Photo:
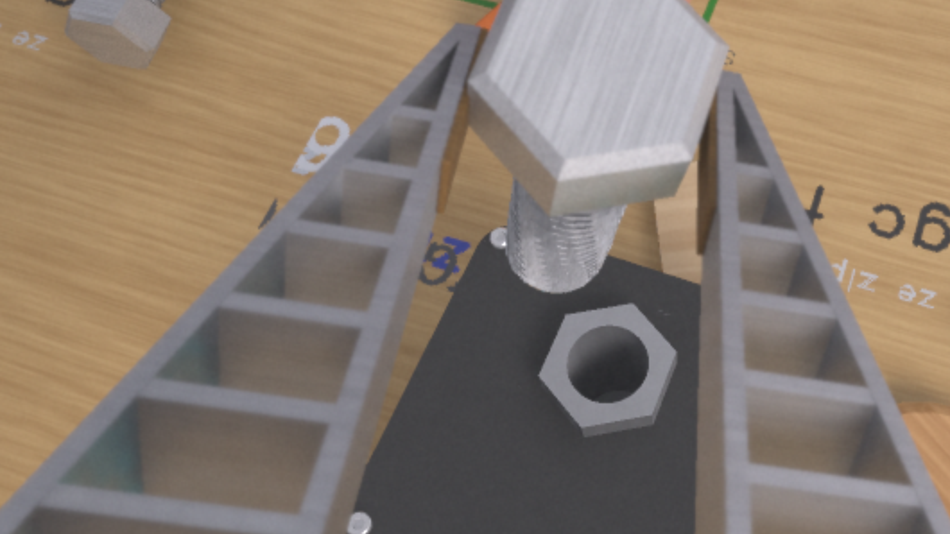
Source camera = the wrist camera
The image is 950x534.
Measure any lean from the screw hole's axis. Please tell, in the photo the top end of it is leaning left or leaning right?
right

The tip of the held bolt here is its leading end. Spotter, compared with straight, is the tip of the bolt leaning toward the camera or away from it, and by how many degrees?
Away from the camera, 12°

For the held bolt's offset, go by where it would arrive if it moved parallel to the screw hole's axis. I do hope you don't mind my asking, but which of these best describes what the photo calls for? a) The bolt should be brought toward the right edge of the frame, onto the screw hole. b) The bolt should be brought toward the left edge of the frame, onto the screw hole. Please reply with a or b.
a

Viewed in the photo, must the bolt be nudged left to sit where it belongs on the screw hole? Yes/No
No

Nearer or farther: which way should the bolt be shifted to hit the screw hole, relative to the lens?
Farther

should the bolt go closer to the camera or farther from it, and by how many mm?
farther from the camera, 11.5 mm

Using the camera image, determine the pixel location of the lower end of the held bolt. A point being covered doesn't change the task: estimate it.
(556,245)

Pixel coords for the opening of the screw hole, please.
(607,363)

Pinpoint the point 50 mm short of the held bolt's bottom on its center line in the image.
(580,151)

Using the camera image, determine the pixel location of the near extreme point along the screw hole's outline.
(615,402)

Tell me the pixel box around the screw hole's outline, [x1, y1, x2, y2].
[566, 325, 649, 403]

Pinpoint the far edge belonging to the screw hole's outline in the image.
(600,326)

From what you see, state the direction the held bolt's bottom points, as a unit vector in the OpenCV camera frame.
[-0.19, 0.40, 0.90]

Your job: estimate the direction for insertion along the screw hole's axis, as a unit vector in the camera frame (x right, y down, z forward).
[-0.01, 0.55, 0.83]

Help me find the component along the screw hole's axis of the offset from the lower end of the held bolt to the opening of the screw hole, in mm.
91.7 mm

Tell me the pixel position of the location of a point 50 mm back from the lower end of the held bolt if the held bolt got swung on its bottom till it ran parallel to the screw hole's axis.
(527,102)

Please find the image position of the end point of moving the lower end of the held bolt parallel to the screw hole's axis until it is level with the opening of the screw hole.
(590,410)

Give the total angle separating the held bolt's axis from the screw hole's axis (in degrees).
14 deg

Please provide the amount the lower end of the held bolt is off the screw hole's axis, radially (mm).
13.2 mm
